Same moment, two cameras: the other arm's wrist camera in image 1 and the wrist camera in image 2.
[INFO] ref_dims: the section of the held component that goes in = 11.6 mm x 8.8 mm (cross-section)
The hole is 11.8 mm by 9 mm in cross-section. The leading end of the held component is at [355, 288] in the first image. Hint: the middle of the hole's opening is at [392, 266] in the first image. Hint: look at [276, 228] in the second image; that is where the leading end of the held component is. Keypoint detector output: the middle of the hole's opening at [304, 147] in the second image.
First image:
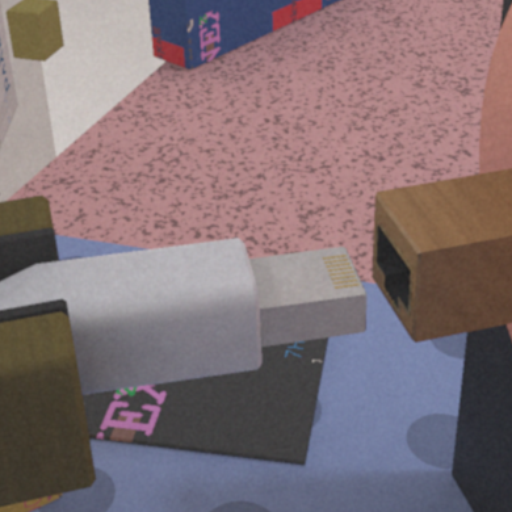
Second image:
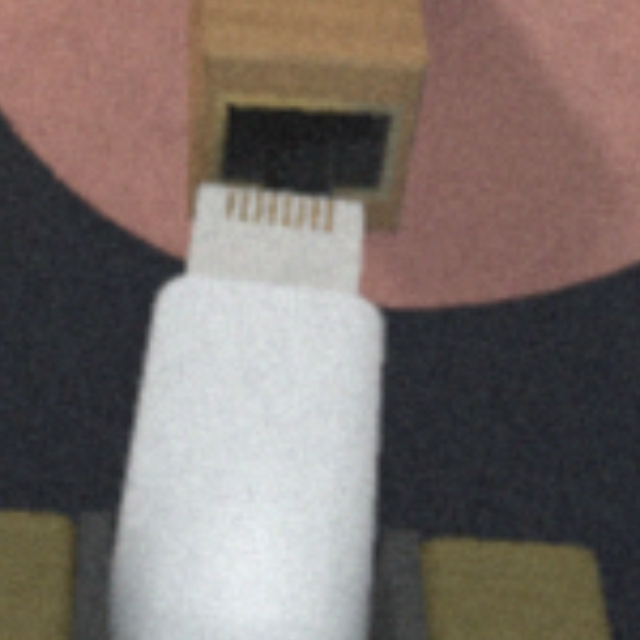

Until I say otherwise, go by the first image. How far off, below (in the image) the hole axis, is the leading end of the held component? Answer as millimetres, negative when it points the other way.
2.0
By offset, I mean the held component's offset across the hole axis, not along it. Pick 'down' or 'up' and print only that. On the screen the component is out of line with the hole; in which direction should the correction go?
up
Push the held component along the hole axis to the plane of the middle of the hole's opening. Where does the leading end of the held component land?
[387, 282]
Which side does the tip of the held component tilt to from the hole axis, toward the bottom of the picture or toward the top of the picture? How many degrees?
Down, 3.0 degrees
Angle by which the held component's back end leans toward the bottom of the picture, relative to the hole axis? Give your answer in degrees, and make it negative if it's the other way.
-3.0
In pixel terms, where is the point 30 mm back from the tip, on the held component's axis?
[145, 316]
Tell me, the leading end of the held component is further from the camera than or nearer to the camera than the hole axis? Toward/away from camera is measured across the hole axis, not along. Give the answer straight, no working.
Further
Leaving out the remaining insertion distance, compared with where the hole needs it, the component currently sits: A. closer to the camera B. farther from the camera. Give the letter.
B
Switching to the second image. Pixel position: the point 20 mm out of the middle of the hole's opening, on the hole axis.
[315, 324]
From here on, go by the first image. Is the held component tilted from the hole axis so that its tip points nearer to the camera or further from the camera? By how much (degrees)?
Nearer, 4.4 degrees
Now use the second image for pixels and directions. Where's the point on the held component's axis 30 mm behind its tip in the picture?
[245, 522]
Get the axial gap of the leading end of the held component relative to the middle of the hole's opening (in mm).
4.8 mm
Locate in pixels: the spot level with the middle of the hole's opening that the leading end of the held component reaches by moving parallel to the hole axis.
[275, 189]
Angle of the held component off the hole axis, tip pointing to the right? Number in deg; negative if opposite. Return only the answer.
5.3
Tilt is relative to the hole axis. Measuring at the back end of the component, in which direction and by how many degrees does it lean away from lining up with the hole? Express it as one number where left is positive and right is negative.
+5.3°
